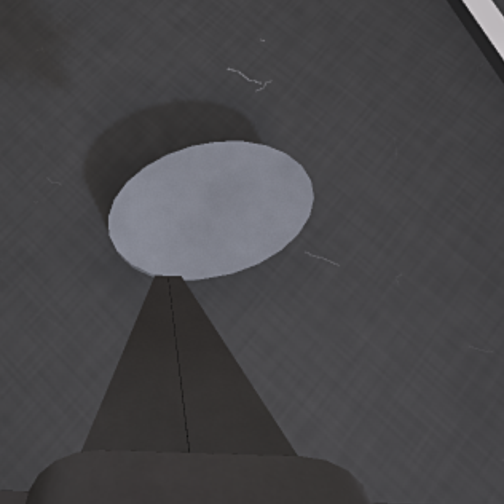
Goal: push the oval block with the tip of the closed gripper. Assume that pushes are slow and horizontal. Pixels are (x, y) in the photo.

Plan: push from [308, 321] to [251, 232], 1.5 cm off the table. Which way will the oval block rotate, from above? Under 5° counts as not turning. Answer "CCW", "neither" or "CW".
CCW
